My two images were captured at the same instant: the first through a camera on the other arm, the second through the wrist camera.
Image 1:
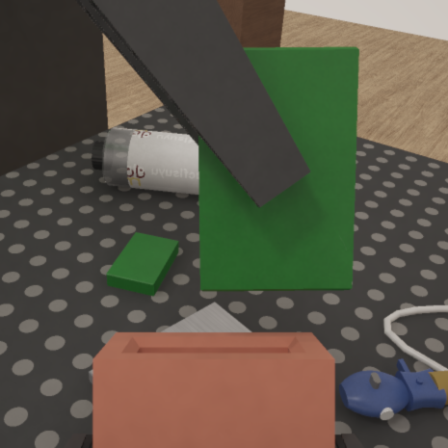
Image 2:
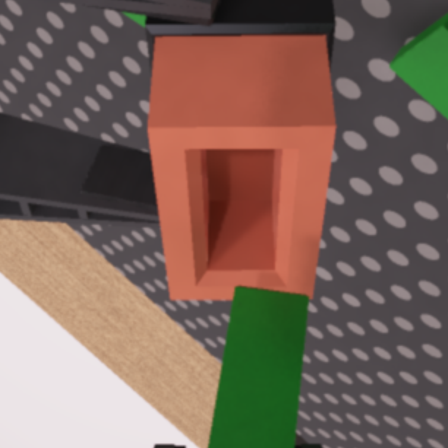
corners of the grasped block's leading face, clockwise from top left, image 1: [203, 280], [338, 278], [348, 290], [203, 291]
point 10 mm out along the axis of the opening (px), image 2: [242, 283]
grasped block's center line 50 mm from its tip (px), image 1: [275, 57]
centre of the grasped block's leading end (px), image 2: [269, 340]
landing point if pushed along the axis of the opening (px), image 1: [273, 340]
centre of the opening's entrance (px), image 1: [213, 344]
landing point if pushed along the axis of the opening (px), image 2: [266, 270]
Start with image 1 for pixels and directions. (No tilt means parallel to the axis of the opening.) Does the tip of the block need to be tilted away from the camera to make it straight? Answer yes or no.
no
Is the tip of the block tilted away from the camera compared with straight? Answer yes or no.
yes
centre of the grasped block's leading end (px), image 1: [273, 284]
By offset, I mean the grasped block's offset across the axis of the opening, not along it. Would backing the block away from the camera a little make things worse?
Yes
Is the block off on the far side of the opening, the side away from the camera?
Yes
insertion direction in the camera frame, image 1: [0.00, 1.00, 0.00]
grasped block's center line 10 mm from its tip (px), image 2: [261, 403]
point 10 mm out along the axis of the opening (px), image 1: [213, 298]
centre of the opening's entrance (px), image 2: [241, 225]
